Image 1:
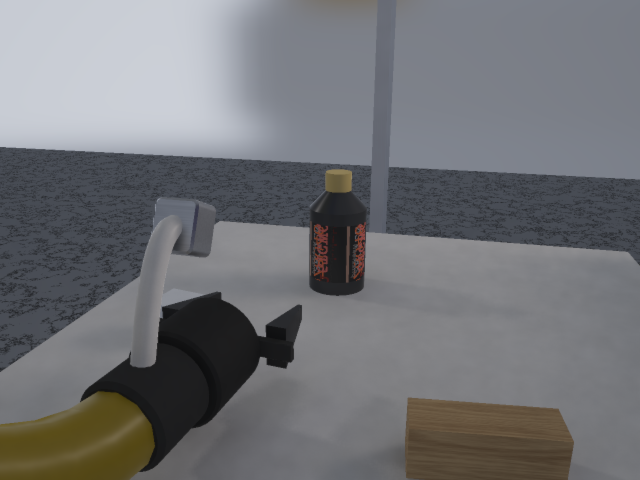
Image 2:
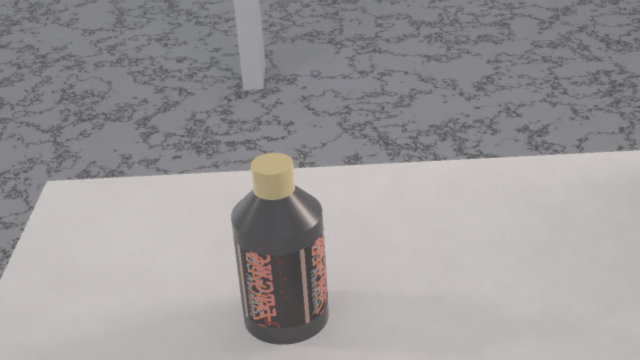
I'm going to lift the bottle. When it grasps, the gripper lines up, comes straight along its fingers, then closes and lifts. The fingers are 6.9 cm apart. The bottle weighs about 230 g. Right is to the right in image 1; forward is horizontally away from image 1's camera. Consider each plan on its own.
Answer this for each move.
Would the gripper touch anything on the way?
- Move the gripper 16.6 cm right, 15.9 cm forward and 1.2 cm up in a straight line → No
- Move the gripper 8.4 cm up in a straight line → No
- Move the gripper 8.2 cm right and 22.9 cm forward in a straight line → Yes
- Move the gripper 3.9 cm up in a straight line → No
